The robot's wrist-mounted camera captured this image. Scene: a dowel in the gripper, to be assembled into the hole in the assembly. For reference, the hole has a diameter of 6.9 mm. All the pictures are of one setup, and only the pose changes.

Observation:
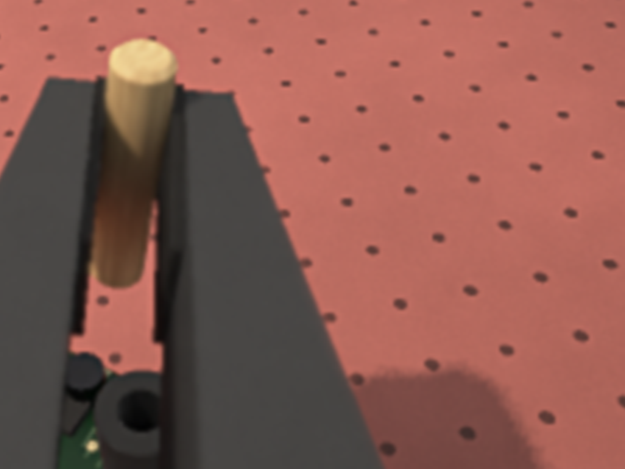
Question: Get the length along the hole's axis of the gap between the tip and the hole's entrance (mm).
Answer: 29.6 mm

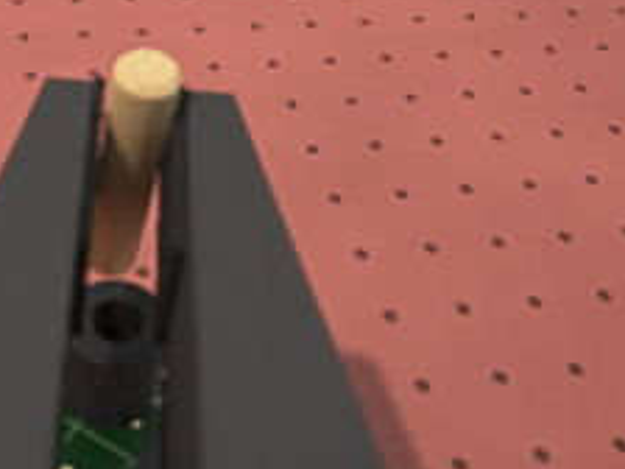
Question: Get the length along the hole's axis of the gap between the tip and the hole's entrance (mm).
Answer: 11.0 mm

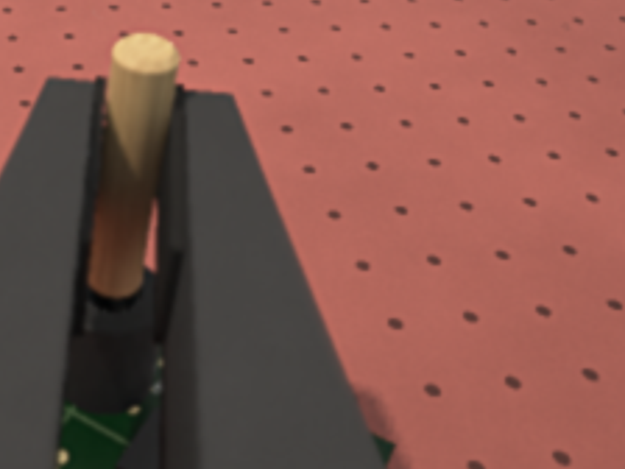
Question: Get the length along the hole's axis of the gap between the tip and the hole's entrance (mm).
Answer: 5.2 mm

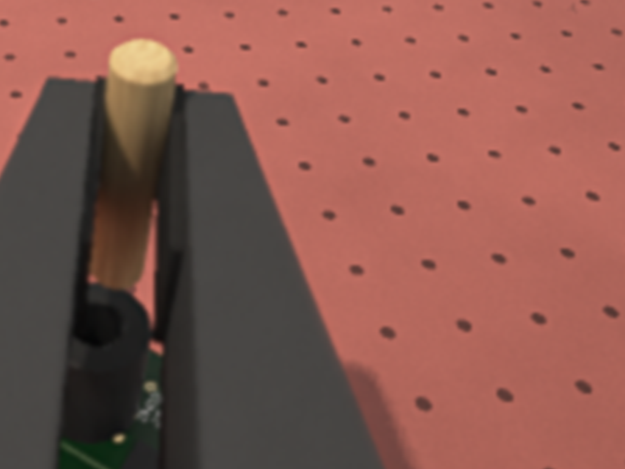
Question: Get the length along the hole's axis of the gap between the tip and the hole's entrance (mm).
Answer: 6.3 mm

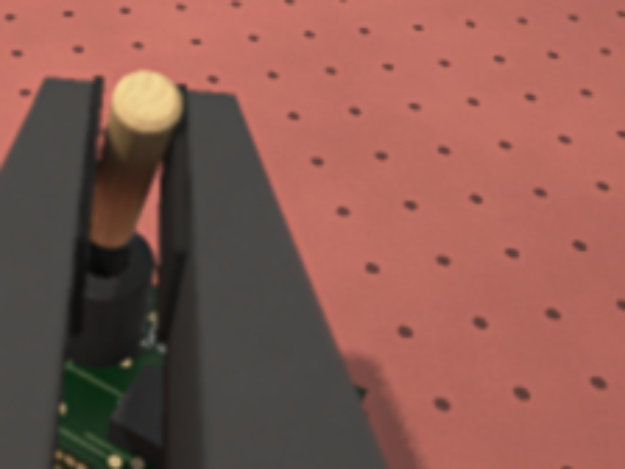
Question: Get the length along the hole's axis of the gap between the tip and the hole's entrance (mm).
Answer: 8.5 mm

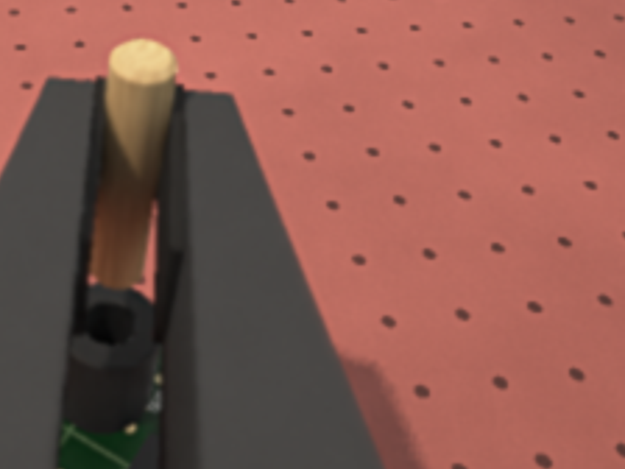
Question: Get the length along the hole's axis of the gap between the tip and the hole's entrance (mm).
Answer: 10.6 mm

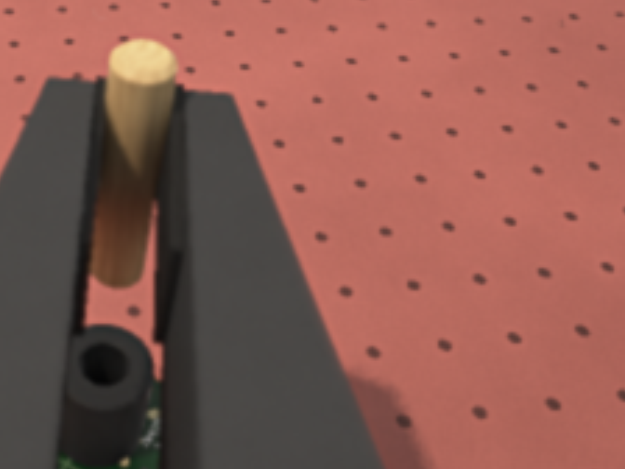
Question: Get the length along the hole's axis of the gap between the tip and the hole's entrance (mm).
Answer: 20.2 mm

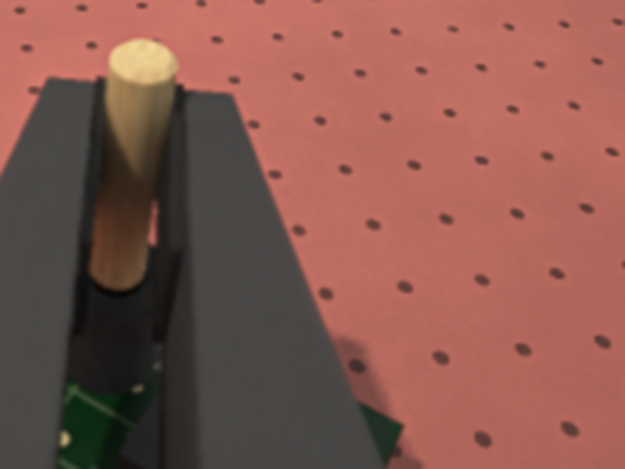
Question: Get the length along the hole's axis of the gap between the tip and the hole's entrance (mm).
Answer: 0.2 mm
